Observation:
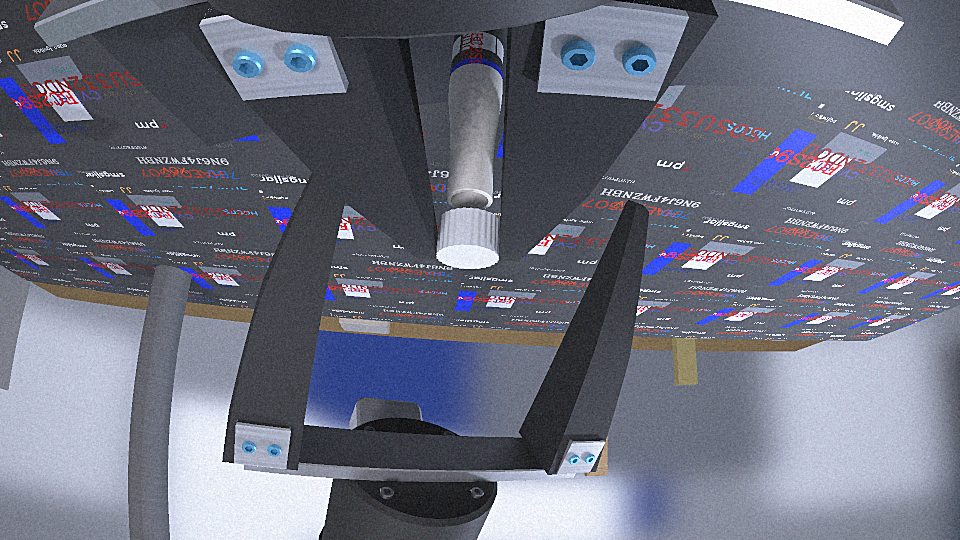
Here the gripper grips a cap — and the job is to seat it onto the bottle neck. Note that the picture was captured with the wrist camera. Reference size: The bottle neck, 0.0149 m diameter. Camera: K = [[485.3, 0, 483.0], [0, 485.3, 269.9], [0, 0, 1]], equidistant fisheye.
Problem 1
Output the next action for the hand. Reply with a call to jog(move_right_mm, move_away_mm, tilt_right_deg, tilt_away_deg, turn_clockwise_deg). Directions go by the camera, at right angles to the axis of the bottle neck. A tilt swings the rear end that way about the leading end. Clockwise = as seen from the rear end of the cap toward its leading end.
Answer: jog(-0.3, 0.0, 0, 0, 0)

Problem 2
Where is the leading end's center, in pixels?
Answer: (469, 222)

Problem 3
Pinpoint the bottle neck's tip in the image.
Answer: (469, 200)

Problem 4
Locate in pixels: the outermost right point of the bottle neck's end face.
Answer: (492, 202)

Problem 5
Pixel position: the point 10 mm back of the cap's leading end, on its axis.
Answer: (467, 251)

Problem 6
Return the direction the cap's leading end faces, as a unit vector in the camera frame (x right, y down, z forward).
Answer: [0.03, -0.93, 0.36]

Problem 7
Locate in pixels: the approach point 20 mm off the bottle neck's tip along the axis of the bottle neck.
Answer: (466, 258)

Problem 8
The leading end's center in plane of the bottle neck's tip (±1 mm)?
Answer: no

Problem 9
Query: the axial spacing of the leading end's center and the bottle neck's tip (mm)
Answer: 7.7 mm

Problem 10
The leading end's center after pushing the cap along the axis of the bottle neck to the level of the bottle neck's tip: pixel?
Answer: (470, 201)

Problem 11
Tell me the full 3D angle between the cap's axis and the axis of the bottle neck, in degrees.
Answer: 0°
